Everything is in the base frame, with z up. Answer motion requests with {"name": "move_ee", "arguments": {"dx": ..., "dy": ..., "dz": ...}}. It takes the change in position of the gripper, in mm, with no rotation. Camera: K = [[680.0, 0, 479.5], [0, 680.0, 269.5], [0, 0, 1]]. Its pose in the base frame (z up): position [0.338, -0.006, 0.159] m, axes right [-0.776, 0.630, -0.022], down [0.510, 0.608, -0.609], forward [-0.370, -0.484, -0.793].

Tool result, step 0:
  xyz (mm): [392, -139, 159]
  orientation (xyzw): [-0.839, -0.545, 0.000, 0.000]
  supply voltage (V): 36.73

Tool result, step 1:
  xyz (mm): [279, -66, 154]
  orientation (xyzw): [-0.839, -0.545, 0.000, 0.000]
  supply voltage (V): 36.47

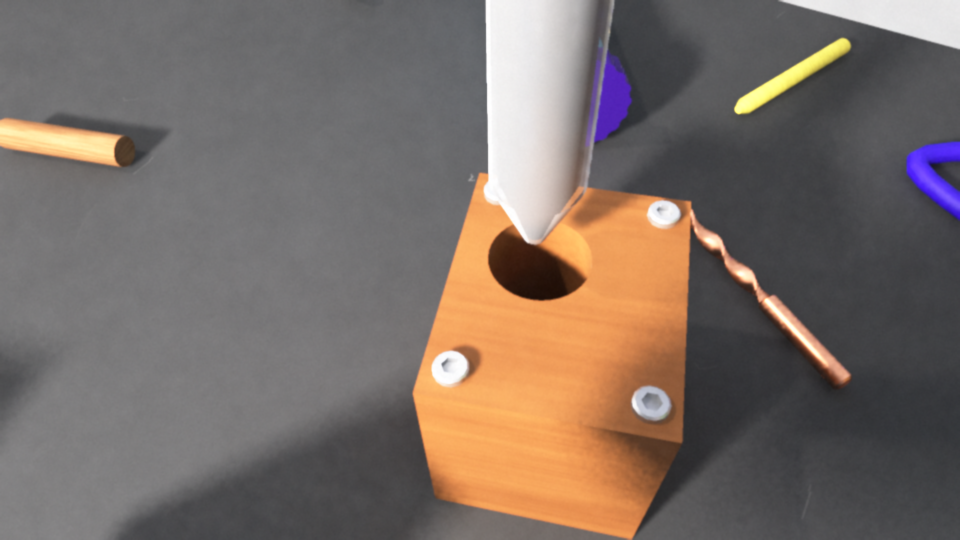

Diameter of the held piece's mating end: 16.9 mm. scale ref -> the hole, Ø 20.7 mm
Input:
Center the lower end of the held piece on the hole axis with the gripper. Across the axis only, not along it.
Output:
{"name": "move_ee", "arguments": {"dx": -1, "dy": 1, "dz": 0}}
